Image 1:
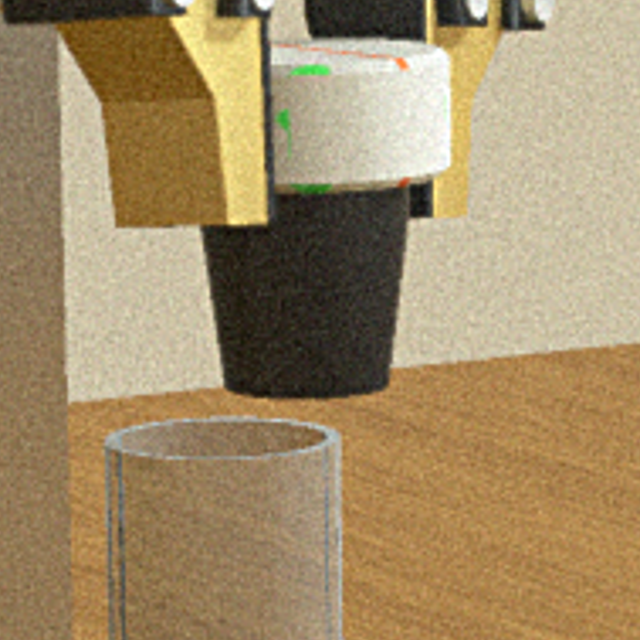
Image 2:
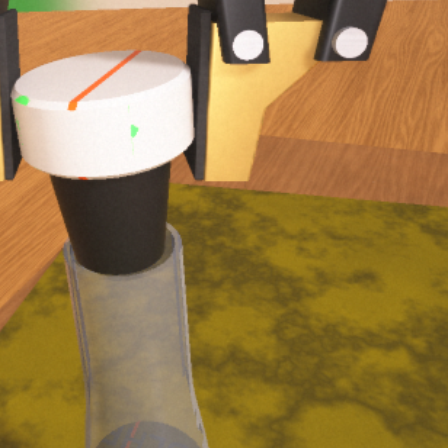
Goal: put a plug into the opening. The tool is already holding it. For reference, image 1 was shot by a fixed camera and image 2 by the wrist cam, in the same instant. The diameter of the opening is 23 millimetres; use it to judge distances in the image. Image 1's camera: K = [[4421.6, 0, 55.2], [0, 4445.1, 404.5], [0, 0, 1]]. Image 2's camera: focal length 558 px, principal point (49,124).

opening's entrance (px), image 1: (221,438)
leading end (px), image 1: (306,385)
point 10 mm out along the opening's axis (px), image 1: (220,347)
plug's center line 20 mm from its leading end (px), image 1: (303,200)
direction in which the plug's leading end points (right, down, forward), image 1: [0.03, 0.98, 0.17]
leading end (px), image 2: (119,247)
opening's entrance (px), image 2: (121,244)
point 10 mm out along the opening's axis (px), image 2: (116,204)
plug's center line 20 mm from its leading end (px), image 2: (107,155)
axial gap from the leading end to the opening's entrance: 7 mm
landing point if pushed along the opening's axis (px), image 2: (122,275)
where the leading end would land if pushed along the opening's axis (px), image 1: (307,446)
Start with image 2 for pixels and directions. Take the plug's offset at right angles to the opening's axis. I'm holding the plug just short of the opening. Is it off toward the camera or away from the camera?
It's off toward the camera.
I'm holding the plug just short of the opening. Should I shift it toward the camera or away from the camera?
I should shift it away from the camera.
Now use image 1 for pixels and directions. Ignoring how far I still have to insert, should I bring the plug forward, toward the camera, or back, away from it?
I should bring it back.
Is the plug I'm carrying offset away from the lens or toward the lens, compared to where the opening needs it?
It's offset toward the lens.
